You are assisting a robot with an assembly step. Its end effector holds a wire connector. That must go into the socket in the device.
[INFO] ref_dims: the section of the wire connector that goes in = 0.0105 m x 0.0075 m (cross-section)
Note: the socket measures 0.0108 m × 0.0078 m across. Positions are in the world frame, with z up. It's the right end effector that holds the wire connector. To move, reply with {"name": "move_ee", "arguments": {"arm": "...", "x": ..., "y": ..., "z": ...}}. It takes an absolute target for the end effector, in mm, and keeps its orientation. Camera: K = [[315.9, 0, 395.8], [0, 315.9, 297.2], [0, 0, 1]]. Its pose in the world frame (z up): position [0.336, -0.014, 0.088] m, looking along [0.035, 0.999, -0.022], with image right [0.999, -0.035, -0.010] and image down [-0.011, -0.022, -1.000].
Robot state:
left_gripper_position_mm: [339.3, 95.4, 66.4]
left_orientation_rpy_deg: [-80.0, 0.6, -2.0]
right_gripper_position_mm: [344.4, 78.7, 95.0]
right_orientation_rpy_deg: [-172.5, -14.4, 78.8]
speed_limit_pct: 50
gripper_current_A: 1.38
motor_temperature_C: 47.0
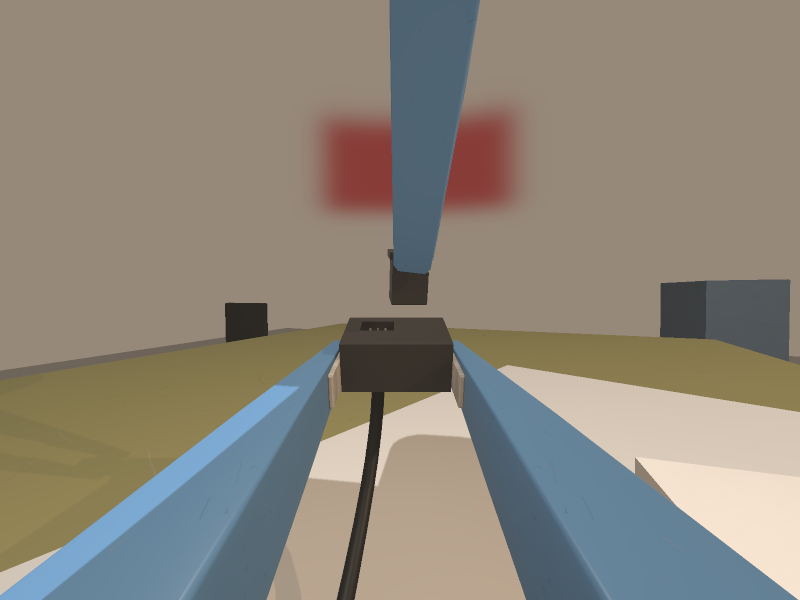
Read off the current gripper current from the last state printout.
1.38 A
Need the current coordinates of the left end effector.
[339.3, 95.4, 66.4]
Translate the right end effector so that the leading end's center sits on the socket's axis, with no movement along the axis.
{"name": "move_ee", "arguments": {"arm": "right", "x": 335.1, "y": 83.2, "z": 96.3}}
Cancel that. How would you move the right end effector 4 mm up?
{"name": "move_ee", "arguments": {"arm": "right", "x": 344.4, "y": 78.7, "z": 99.0}}
